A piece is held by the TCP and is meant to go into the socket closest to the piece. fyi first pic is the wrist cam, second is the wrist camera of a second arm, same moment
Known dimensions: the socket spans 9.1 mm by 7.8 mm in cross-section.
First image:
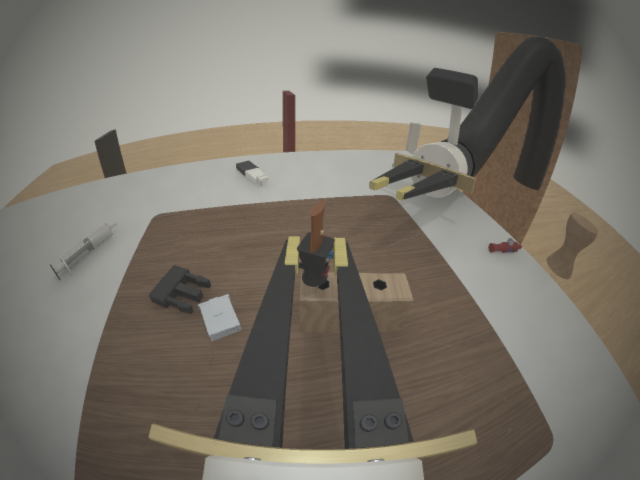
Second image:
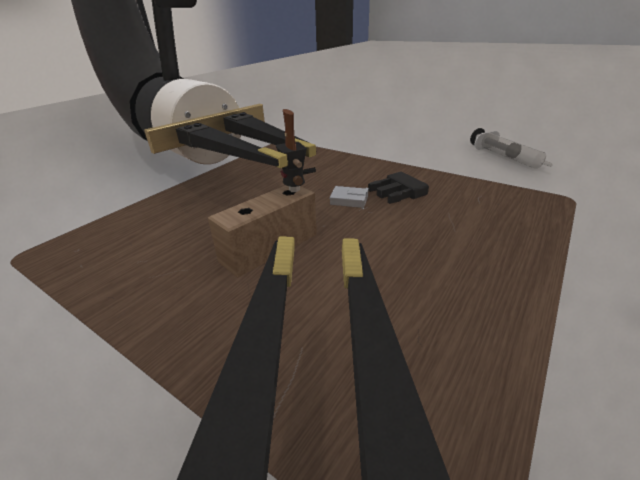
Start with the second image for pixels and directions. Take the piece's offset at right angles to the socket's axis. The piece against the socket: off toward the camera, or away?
away
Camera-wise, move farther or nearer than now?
Nearer
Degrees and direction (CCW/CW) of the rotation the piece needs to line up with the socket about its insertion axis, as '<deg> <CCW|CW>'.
21 CCW
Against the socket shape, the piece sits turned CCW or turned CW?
CW
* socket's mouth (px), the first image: (322, 284)
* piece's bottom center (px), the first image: (314, 283)
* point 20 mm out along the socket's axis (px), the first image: (324, 259)
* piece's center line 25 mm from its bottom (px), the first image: (315, 252)
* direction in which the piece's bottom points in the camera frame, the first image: [-0.04, 0.79, 0.61]
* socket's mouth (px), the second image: (289, 192)
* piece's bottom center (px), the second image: (294, 190)
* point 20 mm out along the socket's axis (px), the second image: (286, 165)
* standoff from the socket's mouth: 0.2 mm
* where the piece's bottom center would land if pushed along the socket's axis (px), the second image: (294, 190)
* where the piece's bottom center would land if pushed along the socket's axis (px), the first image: (314, 283)
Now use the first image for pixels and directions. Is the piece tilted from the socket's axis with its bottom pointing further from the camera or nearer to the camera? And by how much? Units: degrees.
0°
